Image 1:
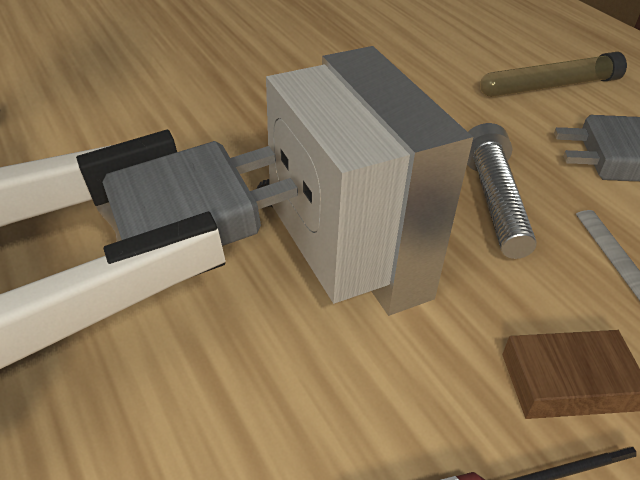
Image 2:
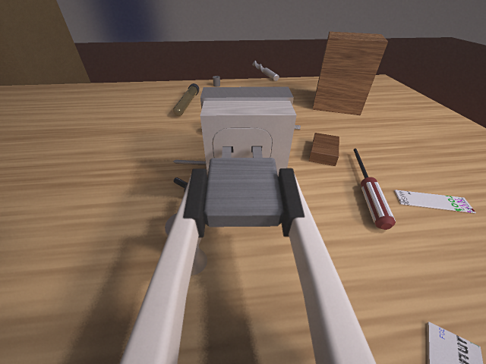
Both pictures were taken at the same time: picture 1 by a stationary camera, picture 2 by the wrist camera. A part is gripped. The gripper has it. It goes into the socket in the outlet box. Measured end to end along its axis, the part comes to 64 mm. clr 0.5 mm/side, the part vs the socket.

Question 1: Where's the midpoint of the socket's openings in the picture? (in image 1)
(295, 175)
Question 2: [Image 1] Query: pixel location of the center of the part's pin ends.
(283, 169)
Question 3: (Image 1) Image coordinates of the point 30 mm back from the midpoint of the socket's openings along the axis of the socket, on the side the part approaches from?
(221, 194)
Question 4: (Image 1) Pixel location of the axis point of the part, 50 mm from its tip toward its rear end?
(156, 211)
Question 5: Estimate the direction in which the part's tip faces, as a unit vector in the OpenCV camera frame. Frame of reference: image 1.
[0.91, -0.33, 0.26]
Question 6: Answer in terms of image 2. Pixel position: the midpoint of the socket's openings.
(242, 149)
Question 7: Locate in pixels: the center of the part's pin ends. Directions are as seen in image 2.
(241, 148)
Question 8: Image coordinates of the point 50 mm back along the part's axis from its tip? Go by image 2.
(243, 201)
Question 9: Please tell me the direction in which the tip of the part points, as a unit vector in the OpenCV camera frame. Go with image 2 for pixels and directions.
[-0.01, -0.73, 0.68]
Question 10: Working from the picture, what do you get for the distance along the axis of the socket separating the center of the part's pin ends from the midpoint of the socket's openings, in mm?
4.8 mm
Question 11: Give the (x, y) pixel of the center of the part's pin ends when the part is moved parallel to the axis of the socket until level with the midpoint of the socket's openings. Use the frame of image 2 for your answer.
(241, 145)
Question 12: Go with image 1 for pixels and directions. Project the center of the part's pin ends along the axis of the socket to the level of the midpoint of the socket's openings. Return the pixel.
(295, 166)
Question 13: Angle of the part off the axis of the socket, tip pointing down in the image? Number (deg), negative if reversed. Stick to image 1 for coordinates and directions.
-3
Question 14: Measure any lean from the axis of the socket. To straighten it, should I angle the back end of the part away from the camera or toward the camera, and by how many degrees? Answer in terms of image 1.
Toward the camera, 4 degrees
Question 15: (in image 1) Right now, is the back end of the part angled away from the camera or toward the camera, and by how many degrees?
Away from the camera, 4 degrees
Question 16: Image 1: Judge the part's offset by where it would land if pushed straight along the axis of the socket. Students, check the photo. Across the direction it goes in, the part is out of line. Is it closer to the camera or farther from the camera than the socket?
Closer
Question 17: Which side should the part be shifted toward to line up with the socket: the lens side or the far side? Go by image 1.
the far side
